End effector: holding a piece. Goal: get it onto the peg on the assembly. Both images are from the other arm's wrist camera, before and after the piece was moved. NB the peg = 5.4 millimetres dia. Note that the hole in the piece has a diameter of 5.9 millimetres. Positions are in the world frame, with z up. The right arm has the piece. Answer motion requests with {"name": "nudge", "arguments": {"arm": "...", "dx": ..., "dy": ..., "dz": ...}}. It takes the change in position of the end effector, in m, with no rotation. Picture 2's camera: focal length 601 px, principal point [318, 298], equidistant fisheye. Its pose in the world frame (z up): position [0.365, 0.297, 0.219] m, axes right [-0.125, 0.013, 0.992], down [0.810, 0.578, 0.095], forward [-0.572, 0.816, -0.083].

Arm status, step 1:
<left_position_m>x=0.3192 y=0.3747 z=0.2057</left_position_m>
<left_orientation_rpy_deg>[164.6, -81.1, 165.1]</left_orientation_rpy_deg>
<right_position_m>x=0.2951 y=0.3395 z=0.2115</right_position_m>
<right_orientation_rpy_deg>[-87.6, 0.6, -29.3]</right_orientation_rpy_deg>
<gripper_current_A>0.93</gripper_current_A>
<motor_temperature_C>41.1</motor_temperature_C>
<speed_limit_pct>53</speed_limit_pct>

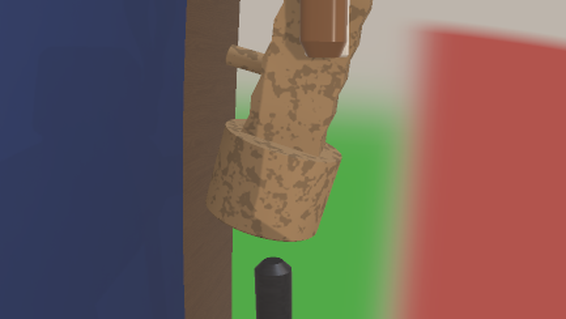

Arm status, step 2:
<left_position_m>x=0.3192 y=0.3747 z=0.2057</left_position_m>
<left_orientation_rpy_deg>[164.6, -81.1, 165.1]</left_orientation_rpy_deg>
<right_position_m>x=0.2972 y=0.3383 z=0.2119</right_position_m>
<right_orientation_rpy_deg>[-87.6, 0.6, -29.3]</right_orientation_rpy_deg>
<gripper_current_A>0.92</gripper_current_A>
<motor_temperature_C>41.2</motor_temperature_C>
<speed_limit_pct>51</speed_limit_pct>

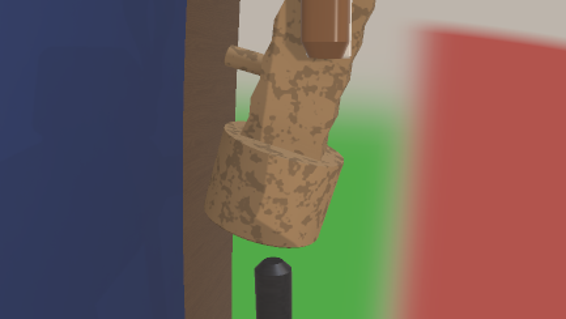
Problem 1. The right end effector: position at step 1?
x=0.2951 y=0.3395 z=0.2115

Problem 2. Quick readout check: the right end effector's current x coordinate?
0.2972

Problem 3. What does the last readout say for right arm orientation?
[-87.6, 0.6, -29.3]
